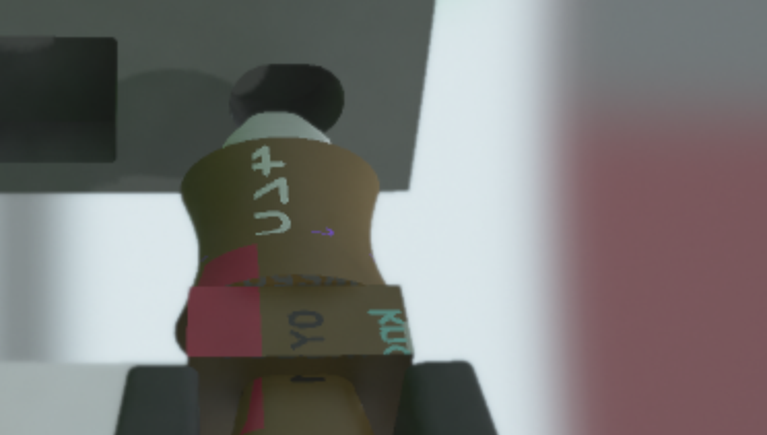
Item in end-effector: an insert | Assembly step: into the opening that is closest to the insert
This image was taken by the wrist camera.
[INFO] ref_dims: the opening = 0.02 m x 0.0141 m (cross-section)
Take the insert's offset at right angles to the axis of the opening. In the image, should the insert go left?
No
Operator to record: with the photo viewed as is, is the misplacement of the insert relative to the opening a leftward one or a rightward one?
Leftward
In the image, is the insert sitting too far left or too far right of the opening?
Left
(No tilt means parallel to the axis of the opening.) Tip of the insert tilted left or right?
Right
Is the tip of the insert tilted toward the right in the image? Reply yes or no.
yes
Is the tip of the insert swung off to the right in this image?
Yes.
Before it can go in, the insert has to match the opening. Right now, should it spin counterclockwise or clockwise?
clockwise
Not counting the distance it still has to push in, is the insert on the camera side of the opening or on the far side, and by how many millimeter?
On the far side, 2 mm.
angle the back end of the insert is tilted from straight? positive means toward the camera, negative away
-6°
